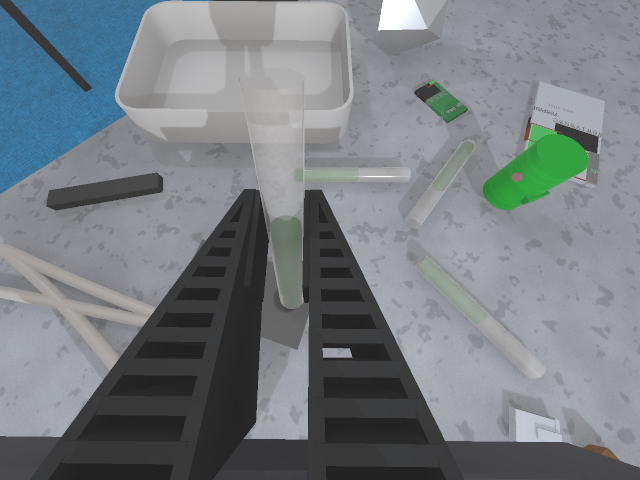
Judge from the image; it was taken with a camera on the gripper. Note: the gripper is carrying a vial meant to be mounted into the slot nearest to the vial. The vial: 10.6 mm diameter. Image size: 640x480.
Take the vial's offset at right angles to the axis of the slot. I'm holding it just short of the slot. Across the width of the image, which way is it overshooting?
To the right.

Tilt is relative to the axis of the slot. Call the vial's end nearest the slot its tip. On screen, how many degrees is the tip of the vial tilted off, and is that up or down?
20.3°, down

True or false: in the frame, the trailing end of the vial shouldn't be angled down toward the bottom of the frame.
False
